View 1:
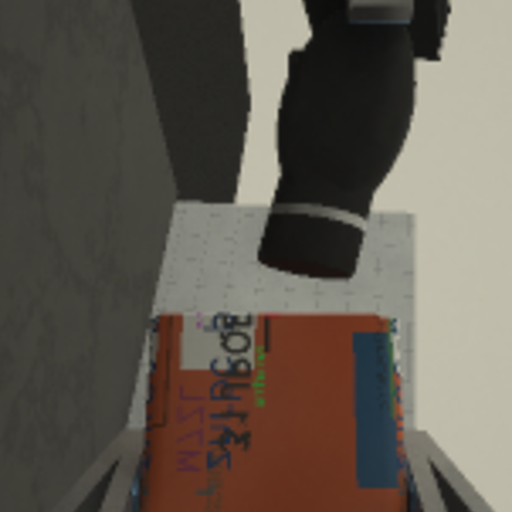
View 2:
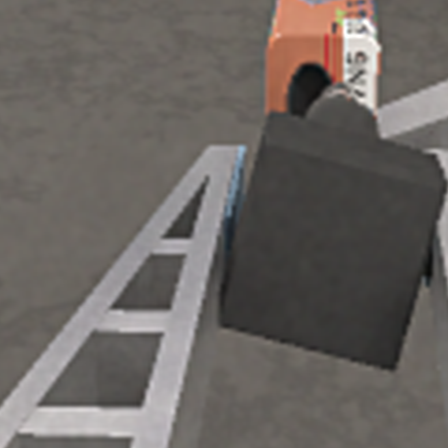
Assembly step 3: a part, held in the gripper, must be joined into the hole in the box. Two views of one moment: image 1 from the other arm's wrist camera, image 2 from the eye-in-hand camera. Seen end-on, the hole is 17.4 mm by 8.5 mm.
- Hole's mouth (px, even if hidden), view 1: [295, 335]
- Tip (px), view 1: [304, 268]
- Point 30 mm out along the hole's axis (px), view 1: [294, 169]
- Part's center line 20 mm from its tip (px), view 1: [332, 161]
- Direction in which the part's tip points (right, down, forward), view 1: [-0.24, 0.91, -0.33]
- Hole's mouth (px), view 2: [311, 104]
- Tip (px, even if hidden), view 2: [330, 123]
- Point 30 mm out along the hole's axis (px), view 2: [305, 187]
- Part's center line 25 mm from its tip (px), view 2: [330, 163]
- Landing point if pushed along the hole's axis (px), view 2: [331, 99]
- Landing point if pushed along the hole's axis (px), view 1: [304, 329]
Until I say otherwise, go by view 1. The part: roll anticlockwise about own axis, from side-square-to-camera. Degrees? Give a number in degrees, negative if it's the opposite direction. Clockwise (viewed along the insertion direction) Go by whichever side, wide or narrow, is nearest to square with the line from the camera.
-17
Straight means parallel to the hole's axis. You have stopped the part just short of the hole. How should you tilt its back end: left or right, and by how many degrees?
Left, 14°
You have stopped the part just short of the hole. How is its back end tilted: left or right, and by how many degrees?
Right, 14°
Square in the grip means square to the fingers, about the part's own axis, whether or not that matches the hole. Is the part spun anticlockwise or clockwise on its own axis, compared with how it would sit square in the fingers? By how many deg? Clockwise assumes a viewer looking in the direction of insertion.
Clockwise, 14°
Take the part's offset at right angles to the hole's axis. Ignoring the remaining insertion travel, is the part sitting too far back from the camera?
No.
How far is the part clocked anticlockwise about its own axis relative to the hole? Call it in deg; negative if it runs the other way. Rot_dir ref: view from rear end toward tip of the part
-14
